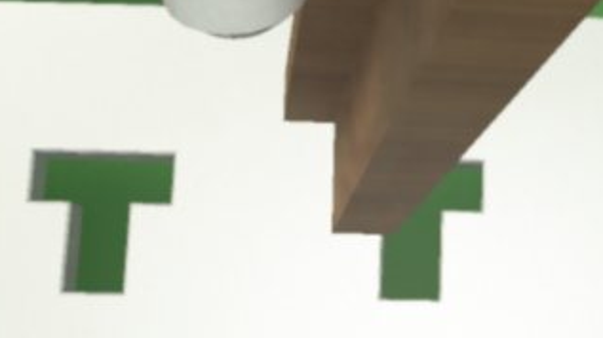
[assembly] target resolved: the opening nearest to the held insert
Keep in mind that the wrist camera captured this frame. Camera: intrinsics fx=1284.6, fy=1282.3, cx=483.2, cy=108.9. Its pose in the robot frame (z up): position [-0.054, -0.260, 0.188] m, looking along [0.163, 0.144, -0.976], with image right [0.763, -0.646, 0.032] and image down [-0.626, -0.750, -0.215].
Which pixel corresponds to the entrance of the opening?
(412, 229)

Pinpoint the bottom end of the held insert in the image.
(363, 155)

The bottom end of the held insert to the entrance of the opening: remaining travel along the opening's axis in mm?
Can't tell exactly when looking along the axis: about 28 to 46 mm. A side view would settle it.

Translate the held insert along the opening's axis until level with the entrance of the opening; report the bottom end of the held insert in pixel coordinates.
(378, 201)

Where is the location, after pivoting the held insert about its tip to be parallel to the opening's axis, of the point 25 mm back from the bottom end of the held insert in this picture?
(345, 102)

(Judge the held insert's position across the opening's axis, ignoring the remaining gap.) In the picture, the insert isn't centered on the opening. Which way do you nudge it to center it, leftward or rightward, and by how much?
Rightward, 4 mm

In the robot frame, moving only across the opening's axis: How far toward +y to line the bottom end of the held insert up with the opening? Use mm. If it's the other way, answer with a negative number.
-6

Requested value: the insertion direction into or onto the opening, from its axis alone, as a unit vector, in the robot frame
[0.00, 0.00, -1.00]

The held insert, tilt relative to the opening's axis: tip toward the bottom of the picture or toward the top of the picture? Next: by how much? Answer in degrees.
1° down

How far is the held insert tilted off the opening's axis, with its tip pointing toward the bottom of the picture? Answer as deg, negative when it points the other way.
1

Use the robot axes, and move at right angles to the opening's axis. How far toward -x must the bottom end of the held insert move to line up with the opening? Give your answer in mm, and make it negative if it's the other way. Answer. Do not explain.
-1

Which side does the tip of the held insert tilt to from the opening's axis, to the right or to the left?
left

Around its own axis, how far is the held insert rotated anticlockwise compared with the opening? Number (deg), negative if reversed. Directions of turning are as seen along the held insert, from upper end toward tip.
1

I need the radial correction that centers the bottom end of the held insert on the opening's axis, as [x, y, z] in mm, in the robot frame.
[1.0, -5.6, 0.0]

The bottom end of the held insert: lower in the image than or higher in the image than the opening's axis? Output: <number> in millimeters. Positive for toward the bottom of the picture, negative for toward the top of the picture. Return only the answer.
-4

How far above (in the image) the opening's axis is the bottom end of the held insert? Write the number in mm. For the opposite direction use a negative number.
4
